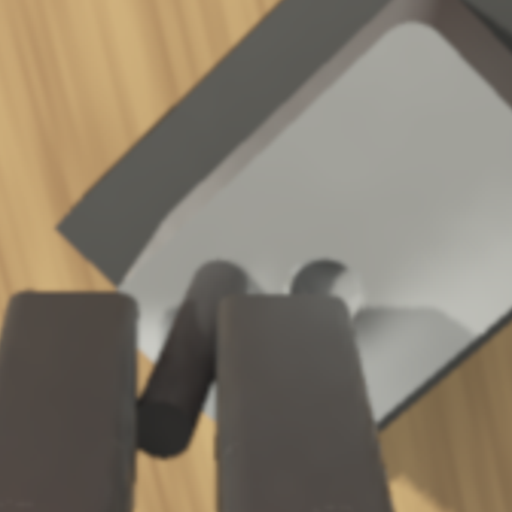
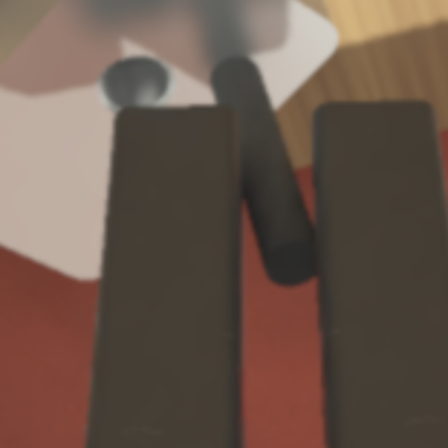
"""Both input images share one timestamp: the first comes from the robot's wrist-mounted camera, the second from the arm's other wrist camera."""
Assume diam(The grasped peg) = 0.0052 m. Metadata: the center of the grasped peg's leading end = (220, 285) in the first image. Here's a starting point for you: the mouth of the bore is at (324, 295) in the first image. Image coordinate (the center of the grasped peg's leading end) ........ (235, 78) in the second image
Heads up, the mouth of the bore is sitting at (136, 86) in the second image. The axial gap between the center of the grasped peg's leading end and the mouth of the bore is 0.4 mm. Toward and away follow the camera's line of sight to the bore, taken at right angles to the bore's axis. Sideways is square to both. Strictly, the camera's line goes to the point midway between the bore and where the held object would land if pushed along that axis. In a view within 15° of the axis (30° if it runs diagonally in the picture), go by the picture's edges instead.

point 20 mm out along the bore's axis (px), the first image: (299, 372)
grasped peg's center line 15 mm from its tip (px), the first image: (191, 355)
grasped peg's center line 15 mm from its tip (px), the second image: (264, 169)
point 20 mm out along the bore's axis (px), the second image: (167, 228)
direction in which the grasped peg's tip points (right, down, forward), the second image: [-0.24, -0.61, 0.75]
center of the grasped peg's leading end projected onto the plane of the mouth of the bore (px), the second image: (235, 76)
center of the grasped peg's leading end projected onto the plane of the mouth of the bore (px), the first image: (220, 284)
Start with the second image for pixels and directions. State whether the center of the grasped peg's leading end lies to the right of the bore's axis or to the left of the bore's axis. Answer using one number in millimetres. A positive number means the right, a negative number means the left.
9
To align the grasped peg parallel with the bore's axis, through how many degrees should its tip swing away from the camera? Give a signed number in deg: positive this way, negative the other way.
-5.2
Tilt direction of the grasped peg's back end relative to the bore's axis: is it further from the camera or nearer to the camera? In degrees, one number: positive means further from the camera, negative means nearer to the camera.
-5.2
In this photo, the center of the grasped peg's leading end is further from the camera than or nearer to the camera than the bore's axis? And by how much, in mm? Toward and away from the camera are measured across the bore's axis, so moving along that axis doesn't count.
further, 2 mm
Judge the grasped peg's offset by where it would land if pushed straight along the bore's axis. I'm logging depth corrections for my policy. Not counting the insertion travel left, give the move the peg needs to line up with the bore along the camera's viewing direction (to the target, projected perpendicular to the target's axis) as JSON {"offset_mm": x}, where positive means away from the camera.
{"offset_mm": -2}
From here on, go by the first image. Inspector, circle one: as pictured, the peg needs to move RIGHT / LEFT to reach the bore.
Right
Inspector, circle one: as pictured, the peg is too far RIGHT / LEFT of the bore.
Left
